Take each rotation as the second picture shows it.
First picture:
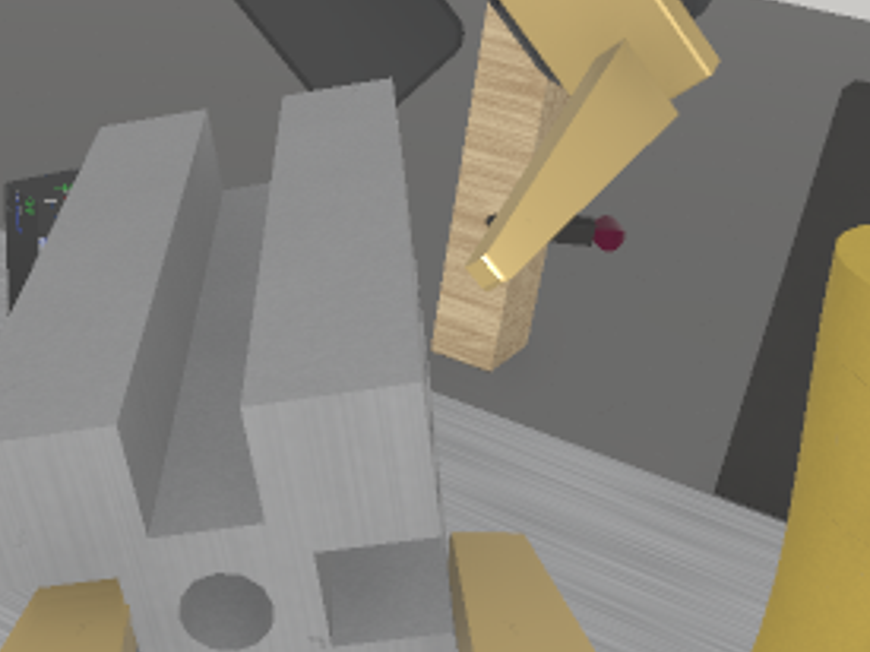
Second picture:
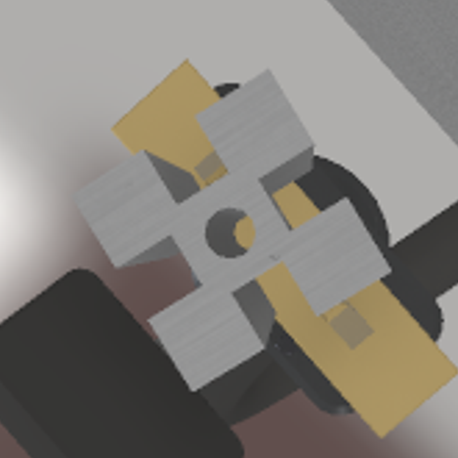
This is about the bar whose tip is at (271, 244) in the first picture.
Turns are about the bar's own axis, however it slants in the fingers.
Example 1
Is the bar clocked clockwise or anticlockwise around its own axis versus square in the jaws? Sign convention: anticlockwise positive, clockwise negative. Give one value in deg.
-9.7
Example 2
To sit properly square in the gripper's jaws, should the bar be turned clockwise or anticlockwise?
anticlockwise
